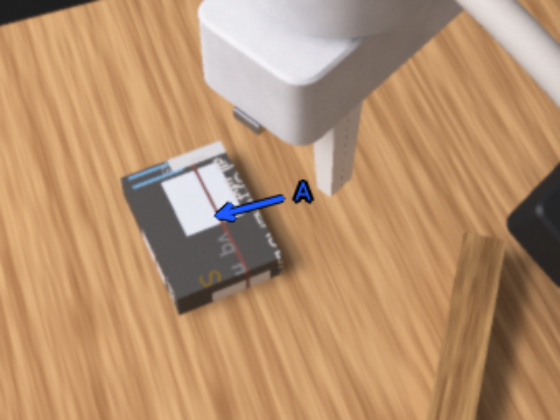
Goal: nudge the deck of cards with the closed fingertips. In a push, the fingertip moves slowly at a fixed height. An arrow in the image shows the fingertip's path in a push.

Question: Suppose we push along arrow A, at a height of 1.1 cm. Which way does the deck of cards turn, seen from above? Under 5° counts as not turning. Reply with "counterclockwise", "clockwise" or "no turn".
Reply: no turn
